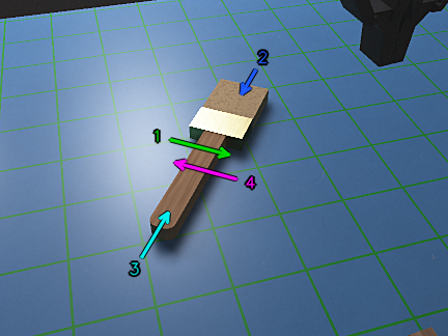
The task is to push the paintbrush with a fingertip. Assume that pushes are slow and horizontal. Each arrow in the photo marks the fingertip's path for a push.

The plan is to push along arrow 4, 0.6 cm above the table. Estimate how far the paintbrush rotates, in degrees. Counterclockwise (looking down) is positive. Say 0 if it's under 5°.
-27
